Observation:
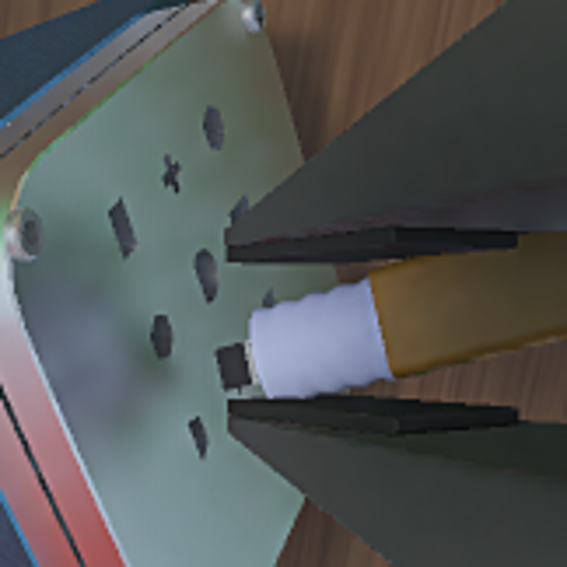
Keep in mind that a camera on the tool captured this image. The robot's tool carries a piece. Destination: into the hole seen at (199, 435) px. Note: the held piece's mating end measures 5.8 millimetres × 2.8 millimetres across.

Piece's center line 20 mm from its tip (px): (352, 335)
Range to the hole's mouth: 17.1 cm
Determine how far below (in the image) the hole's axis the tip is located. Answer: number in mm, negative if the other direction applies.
-8.7
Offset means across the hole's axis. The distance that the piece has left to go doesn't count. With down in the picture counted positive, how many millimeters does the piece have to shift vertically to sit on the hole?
8.7 mm
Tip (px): (224, 370)
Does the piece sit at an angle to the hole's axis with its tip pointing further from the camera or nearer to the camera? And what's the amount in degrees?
6° further
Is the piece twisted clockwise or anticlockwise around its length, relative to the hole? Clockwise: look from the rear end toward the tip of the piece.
Clockwise
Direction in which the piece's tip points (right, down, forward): [-0.90, 0.25, 0.36]
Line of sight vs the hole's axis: 62°
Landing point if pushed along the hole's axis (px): (193, 372)
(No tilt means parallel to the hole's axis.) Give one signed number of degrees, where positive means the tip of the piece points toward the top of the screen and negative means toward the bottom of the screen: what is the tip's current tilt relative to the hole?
-9
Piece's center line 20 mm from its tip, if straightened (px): (362, 360)
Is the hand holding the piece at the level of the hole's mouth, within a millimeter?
No
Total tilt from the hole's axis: 11°
